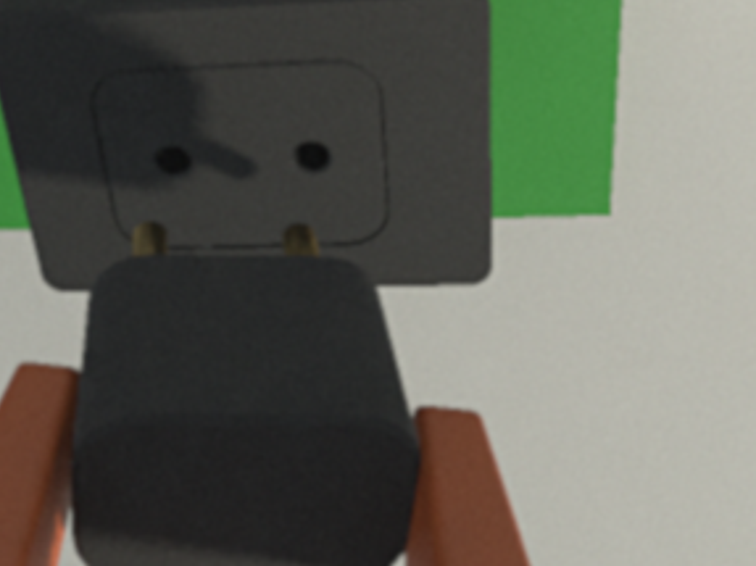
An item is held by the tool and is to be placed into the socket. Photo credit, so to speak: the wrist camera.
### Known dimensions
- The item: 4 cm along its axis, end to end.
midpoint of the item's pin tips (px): (224, 233)
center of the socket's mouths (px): (241, 160)
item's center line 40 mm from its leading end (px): (245, 507)
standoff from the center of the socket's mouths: 10 mm
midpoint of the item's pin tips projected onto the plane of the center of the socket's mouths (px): (230, 181)
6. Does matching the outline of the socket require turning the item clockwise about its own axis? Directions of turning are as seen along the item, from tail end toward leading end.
no
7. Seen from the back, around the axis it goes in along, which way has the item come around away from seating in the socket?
Clockwise
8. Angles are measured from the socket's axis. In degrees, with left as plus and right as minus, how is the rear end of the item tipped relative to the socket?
-7°
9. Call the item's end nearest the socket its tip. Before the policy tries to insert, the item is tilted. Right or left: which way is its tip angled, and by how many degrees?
Left, 7 degrees
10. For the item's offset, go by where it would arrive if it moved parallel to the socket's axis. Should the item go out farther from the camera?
No
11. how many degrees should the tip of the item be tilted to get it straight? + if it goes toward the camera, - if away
+4°
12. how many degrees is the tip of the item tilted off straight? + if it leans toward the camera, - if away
-4°
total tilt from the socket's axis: 8°
